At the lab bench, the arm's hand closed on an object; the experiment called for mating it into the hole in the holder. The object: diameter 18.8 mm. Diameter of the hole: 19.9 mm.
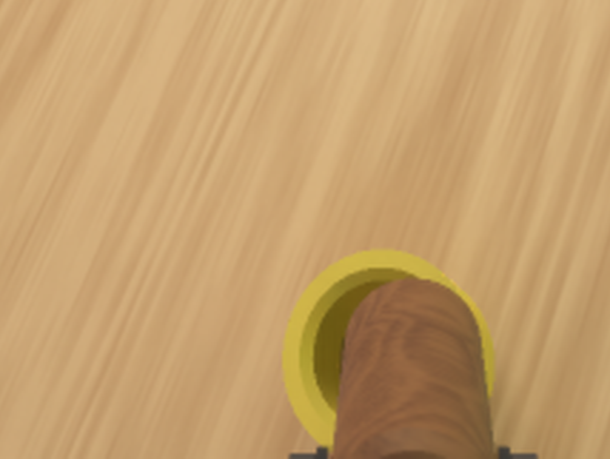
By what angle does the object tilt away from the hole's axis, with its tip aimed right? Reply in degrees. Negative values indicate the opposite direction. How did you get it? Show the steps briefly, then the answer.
Tip at (413, 341)
30 mm back along its center line: (413, 451)
If it were straight, that would be at (372, 322)
The difference has a component of 36.3 px right
At about 8.39 px/mm, that's 36.3 / 8.39 = 4.3 mm
Its back end leans asin(4.3 / 30) = 8° that way, so its tip points left
Answer: -8
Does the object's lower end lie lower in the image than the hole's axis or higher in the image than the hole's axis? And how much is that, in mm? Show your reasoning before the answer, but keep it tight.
Tip at (413, 341), hole at (379, 353)
Gap along the axis ≈ 3.9 mm
Pushed straight in, it lands at (417, 343)
Its miss has a component of 9.5 px toward the top of the picture
Scale that way ≈ 7.7 px/mm
Offset = 9.5 / 7.7 = 1.2 mm
Answer: 1.2 mm higher
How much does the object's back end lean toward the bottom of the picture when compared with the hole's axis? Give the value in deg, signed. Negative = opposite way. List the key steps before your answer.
Tip at (413, 341)
30 mm back along its center line: (413, 451)
If it were straight, that would be at (372, 322)
The difference has a component of 128.0 px toward the bottom of the picture
At about 9.36 px/mm, that's 128.0 / 9.36 = 13.7 mm
Its back end leans asin(13.7 / 30) = 27° that way, so its tip points toward the top of the picture
Answer: 27
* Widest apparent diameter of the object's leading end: 113 px
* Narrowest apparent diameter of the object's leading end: 112 px
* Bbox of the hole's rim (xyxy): [310, 279, 448, 431]
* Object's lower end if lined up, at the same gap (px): (373, 351)
